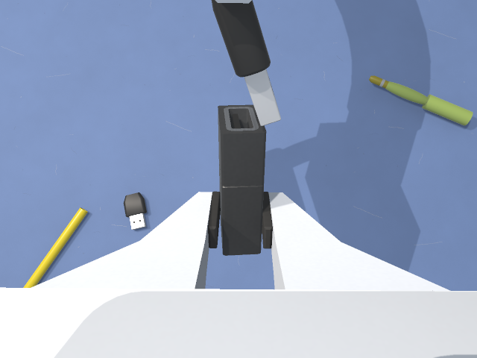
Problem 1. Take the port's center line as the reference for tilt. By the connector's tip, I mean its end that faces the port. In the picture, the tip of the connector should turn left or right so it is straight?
left
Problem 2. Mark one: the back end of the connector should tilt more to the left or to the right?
right
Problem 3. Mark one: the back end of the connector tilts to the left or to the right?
left
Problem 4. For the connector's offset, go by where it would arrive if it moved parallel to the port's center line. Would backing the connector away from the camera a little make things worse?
No
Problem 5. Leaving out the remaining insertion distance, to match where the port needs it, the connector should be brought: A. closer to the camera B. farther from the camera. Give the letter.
B
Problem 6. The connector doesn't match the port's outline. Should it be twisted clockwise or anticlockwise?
anticlockwise
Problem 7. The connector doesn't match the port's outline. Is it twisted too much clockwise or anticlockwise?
clockwise
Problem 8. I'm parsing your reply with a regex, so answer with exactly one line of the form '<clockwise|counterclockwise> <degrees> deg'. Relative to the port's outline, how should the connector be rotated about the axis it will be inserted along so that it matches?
counterclockwise 3 deg
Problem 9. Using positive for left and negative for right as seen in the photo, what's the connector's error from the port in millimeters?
-6.4 mm
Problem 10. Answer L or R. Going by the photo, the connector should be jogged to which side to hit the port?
L
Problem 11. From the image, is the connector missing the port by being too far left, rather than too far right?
No
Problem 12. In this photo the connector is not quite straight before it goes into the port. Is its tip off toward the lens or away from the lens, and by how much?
Away from the lens, 3°
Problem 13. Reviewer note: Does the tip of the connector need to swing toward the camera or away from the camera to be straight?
The tip needs to swing 3° toward the camera.
